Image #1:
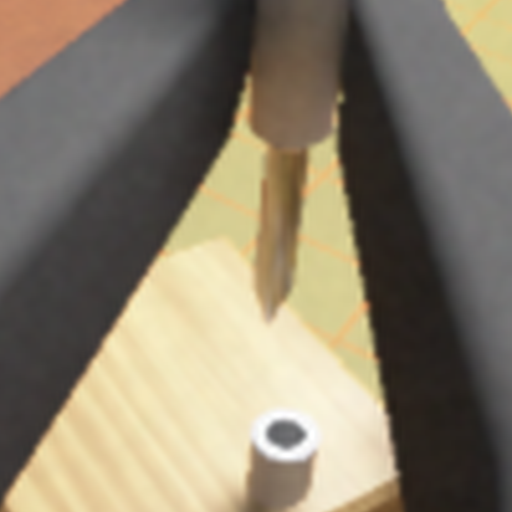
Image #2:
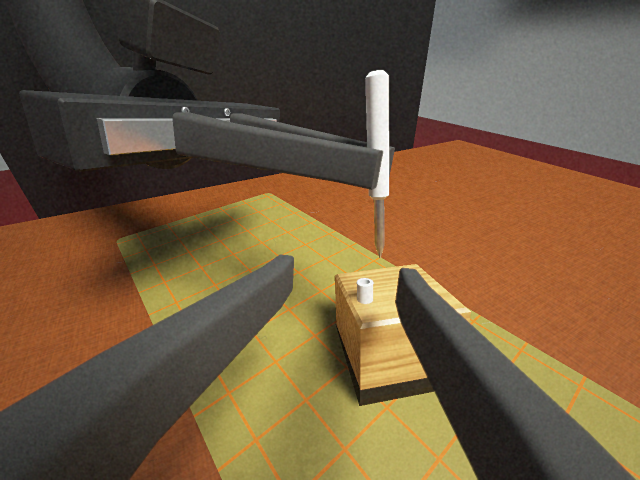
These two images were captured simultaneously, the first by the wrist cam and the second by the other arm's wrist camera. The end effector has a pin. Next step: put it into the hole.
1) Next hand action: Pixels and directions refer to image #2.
Tilt the pin's rear end 2° to the right, pivoting on its tip. Shift the pin 8.3 mm to the left and 1.6 mm nearer to the camera. Then slide it straight in.
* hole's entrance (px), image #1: (285, 433)
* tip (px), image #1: (268, 324)
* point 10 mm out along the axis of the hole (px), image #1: (291, 388)
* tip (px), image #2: (379, 258)
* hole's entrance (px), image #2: (364, 281)
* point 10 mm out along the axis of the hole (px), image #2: (364, 266)
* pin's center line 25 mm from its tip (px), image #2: (379, 215)
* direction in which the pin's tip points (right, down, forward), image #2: [0.08, 0.94, 0.34]
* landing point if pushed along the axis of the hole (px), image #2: (379, 280)
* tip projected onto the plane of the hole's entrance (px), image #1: (260, 392)
